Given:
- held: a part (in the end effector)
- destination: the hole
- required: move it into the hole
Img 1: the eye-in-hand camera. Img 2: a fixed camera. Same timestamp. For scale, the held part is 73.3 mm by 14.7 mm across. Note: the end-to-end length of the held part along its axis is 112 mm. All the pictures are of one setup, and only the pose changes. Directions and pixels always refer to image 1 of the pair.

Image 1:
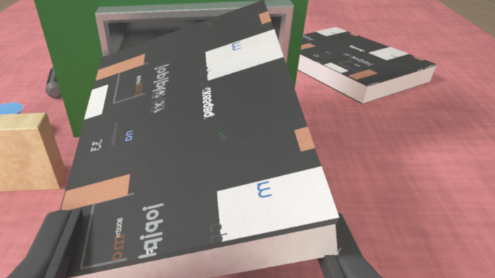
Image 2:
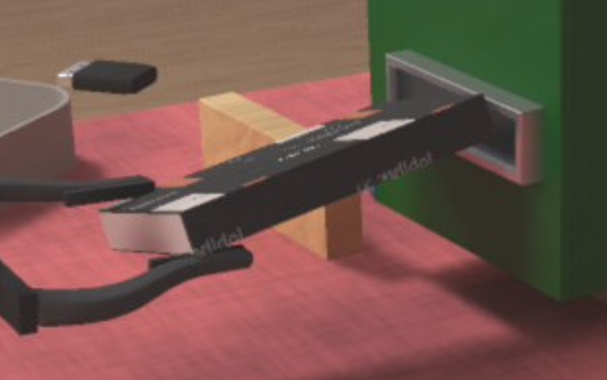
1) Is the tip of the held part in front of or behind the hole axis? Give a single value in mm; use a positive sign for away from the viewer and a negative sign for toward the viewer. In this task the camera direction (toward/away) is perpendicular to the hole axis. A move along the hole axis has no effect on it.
1.3

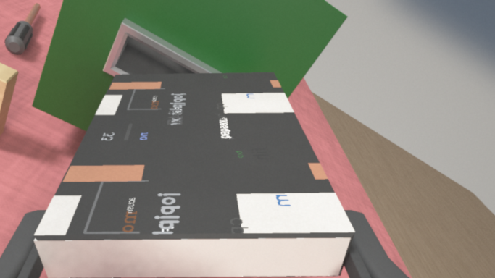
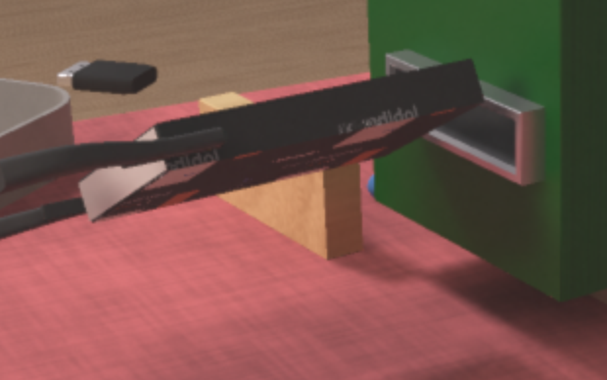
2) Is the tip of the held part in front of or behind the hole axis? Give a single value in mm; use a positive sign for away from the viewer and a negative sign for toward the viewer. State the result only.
-4.0

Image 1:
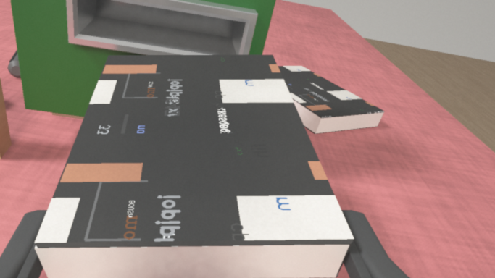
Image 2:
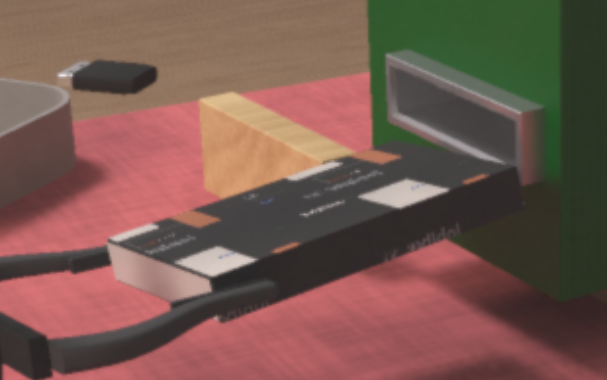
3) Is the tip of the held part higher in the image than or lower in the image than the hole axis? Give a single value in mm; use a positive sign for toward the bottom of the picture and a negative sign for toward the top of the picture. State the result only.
16.0

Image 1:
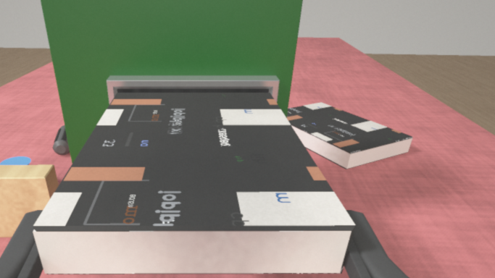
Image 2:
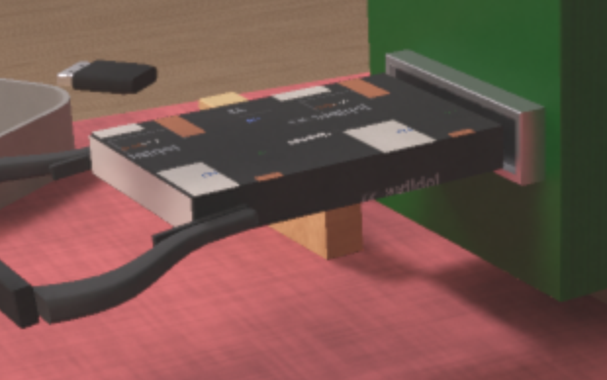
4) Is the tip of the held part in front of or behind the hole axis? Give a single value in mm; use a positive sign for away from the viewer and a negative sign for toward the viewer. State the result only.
-0.3

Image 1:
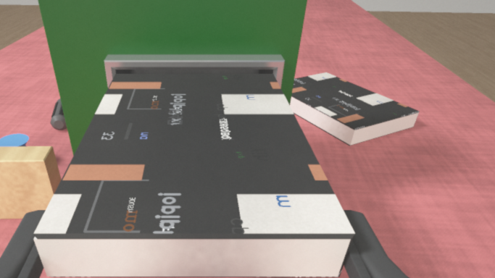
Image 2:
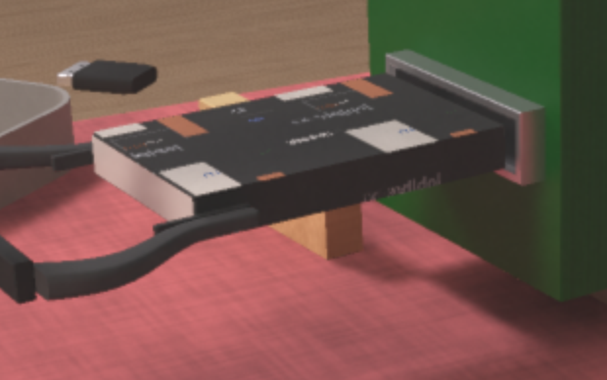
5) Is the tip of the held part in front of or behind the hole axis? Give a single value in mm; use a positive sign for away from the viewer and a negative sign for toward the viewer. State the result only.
0.0
